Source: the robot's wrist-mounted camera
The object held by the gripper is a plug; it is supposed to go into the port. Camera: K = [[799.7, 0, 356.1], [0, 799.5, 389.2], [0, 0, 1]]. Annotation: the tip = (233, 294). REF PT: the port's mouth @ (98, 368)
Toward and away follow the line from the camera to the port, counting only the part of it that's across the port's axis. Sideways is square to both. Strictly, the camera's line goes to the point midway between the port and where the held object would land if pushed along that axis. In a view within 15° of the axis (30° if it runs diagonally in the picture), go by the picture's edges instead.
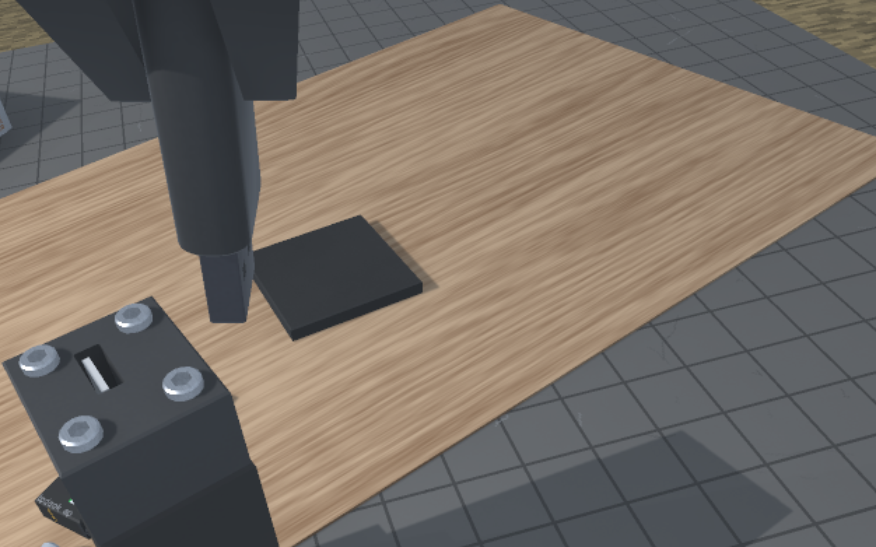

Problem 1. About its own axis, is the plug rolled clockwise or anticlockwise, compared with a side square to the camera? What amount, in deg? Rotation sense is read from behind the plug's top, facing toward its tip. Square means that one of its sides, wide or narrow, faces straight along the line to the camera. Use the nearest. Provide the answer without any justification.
Clockwise, 11°
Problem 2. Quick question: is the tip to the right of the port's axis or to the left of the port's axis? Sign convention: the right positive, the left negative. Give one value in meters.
0.022
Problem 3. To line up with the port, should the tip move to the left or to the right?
Left
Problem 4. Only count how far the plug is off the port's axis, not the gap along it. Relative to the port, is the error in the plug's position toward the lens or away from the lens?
Toward the lens
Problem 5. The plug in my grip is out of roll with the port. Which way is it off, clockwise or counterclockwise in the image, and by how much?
Clockwise, by 34°.
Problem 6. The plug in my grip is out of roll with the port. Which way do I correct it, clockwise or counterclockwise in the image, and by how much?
Counterclockwise, by 34°.
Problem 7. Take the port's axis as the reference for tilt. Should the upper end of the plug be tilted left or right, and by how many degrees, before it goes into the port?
Left, 5 degrees
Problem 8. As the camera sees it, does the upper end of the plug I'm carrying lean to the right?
Yes
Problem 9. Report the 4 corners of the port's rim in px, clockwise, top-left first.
(73, 355), (99, 343), (125, 382), (98, 395)
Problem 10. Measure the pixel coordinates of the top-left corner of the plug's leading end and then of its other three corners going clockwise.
(221, 266), (255, 266), (246, 324), (210, 324)
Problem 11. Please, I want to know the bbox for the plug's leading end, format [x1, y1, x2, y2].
[210, 266, 255, 324]
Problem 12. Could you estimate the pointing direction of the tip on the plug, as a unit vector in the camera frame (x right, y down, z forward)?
[0.00, 0.71, 0.70]
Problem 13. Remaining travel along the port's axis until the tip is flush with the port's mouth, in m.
0.024 m
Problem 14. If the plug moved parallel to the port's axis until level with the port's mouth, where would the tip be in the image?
(266, 421)
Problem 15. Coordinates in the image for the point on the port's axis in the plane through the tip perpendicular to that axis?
(44, 246)
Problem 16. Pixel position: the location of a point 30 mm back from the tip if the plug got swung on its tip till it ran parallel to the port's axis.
(174, 64)
